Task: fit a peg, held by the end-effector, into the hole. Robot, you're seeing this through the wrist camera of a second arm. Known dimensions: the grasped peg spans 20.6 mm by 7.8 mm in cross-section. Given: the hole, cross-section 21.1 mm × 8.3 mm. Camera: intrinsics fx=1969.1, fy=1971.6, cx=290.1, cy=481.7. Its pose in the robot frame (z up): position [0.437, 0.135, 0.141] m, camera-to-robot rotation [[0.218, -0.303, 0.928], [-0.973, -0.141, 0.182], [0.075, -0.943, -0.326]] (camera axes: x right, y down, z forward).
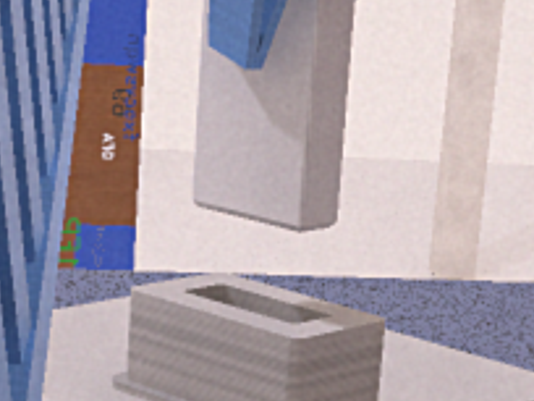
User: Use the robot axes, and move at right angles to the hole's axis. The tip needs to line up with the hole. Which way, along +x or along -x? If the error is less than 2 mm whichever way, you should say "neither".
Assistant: neither
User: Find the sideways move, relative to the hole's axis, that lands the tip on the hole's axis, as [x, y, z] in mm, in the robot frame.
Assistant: [0.0, 0.0, 0.0]
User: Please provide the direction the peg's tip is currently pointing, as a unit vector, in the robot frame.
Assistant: [0.00, 0.00, -1.00]
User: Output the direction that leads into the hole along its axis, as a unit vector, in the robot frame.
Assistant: [0.00, 0.00, -1.00]
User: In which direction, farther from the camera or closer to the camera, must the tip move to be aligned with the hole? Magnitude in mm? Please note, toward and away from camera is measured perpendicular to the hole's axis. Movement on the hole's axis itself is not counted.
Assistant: farther, 0.1 mm
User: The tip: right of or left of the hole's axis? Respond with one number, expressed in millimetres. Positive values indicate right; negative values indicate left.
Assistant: 0.0
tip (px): (262, 217)
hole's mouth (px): (256, 303)
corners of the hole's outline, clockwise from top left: (181, 291), (222, 283), (334, 316), (293, 324)
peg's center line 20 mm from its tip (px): (273, 68)
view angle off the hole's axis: 76°
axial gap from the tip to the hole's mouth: 12.0 mm
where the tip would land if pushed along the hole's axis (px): (256, 303)
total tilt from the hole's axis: 0°
